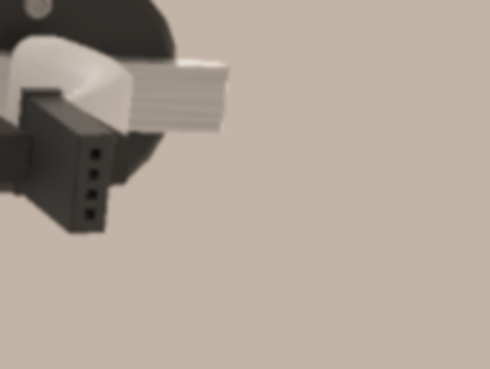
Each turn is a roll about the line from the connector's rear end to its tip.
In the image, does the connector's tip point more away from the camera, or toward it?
Toward
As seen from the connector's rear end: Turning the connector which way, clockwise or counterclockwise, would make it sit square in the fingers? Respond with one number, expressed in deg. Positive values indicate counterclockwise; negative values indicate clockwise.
2.9
